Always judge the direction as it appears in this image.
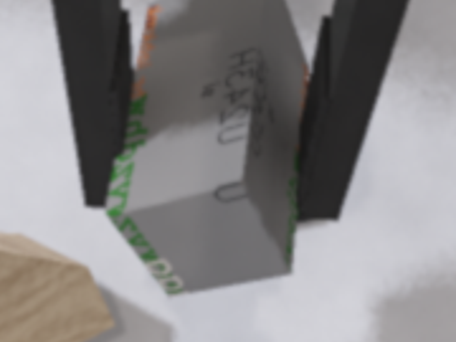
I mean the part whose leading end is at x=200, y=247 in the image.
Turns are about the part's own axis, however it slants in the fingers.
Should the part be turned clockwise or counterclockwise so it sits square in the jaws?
clockwise
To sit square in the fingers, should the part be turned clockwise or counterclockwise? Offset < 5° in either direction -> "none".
clockwise
